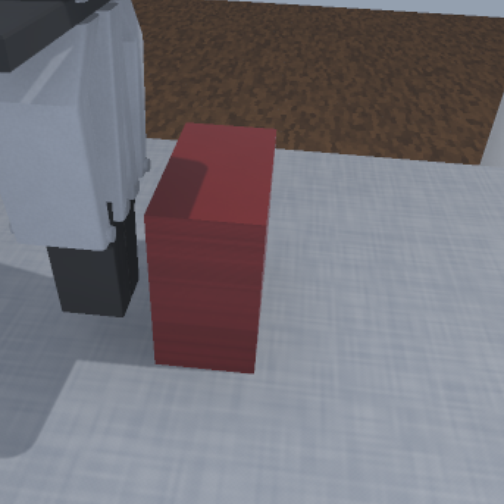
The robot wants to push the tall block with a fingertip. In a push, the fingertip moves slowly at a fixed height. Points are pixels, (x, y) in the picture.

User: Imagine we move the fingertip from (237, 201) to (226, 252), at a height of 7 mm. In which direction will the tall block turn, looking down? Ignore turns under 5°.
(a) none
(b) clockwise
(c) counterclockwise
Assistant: a
